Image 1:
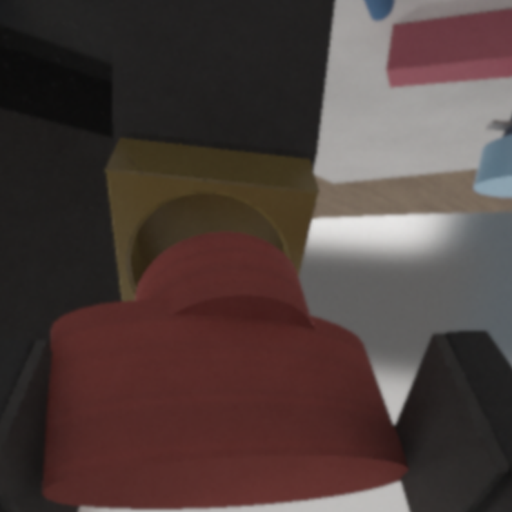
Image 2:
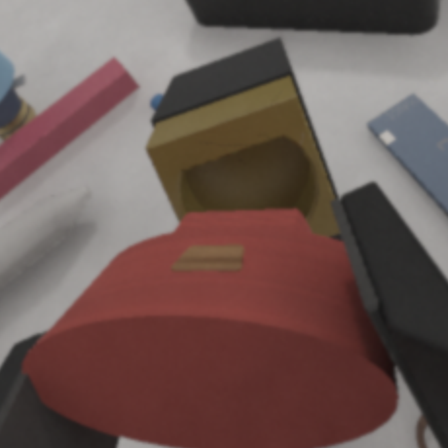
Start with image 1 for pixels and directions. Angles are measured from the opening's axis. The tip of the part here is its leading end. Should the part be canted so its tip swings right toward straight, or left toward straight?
Right
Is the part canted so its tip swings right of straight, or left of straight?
Left
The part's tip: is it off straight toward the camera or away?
Toward, by 11°.
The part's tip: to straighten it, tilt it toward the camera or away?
Away, by 11°.
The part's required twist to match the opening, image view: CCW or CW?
CCW
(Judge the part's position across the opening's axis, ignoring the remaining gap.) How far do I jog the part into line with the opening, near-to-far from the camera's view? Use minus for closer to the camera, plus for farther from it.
+4.3 mm
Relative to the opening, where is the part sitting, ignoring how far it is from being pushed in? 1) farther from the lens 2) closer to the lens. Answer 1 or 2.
2
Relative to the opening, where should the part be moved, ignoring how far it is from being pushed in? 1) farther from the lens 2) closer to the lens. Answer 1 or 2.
1
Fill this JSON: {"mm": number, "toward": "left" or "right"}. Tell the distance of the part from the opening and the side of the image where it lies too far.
{"mm": 1.8, "toward": "right"}
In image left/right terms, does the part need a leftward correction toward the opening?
Yes
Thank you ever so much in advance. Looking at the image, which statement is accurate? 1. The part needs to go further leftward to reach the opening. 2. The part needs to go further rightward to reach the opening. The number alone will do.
1
